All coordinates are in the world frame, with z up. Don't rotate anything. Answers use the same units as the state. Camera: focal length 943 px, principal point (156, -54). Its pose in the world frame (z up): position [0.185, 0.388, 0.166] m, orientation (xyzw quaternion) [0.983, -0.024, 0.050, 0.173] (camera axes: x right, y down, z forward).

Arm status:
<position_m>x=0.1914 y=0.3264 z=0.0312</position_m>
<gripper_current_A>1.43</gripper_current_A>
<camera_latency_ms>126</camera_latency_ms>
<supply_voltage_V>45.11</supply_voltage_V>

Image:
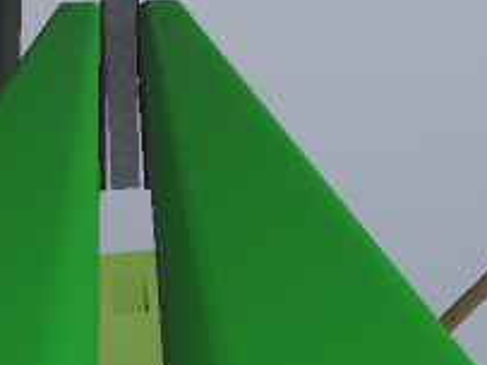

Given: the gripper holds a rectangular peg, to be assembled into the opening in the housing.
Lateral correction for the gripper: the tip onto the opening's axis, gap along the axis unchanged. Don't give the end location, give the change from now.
x=-0.0002 y=0.0000 z=-0.0001
